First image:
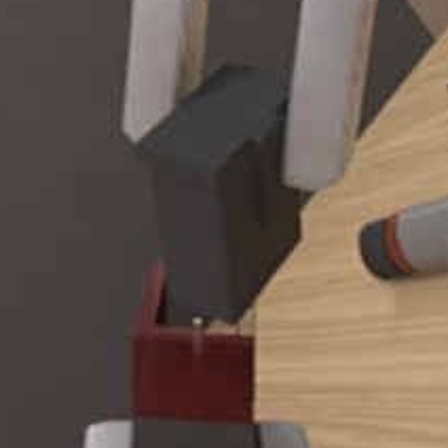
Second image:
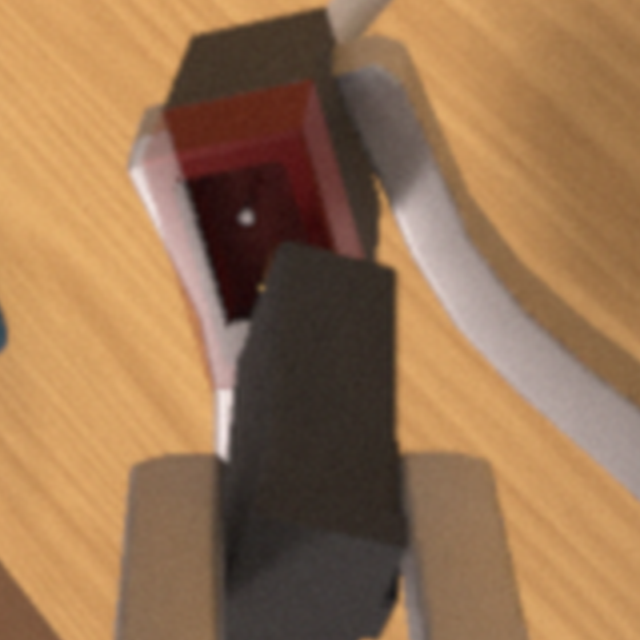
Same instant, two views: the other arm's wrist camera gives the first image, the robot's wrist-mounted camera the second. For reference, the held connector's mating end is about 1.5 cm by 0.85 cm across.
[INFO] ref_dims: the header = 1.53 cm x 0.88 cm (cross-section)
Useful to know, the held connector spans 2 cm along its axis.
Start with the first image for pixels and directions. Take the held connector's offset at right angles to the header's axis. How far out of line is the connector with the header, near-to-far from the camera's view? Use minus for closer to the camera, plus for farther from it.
-2.5 mm
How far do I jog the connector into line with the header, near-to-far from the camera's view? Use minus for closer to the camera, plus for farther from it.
+2.5 mm
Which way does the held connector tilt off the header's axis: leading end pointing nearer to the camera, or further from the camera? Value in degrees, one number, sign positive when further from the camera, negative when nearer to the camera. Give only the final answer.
21
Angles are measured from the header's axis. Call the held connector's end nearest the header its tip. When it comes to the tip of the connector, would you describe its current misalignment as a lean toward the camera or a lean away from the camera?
Away
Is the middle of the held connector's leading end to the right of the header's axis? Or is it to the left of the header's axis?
Right
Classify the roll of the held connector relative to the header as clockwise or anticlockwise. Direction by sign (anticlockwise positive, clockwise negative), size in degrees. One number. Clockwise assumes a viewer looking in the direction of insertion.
-31
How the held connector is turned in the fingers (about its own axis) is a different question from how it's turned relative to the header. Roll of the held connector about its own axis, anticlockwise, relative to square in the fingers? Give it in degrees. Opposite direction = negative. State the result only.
-14
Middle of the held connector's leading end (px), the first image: [237, 266]
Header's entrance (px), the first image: [199, 295]
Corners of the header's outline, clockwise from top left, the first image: [166, 265], [239, 269], [237, 330], [151, 326]
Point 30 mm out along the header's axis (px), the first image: [200, 29]
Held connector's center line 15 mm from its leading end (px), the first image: [226, 154]
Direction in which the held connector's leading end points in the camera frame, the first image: [0.12, 0.88, 0.45]
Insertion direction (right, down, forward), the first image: [0.00, 0.99, 0.11]
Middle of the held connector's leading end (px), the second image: [314, 318]
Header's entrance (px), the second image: [255, 264]
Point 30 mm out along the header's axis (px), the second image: [193, 548]
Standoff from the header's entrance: 4.6 mm
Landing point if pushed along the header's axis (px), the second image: [319, 283]
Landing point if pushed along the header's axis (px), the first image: [237, 307]
